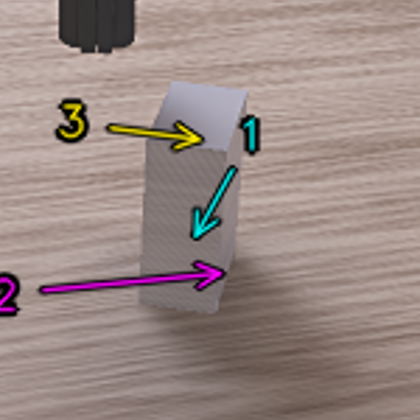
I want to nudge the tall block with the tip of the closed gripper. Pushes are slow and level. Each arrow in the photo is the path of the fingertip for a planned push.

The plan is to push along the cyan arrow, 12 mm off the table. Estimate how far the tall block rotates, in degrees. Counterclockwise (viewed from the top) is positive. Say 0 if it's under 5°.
0
